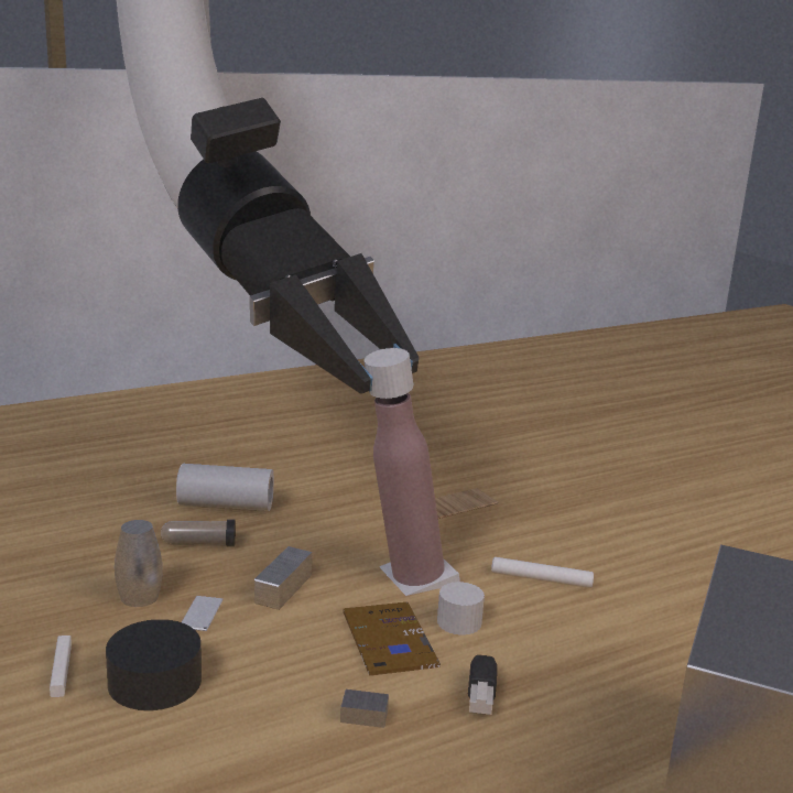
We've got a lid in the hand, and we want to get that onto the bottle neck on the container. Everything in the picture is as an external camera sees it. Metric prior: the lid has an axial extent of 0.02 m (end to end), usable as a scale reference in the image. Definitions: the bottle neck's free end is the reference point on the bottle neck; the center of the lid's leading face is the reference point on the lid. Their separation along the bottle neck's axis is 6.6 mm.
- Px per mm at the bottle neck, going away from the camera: 0.7
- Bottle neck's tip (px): [392, 398]
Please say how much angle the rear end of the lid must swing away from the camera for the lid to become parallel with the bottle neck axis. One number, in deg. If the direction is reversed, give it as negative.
0
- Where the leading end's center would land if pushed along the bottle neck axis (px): [392, 398]
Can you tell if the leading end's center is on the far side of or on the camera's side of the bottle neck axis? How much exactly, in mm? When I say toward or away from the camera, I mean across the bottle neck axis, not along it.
0 mm
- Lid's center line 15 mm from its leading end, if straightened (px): [387, 365]
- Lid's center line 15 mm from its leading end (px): [387, 365]
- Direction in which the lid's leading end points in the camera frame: [0.14, 0.89, 0.43]
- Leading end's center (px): [391, 388]
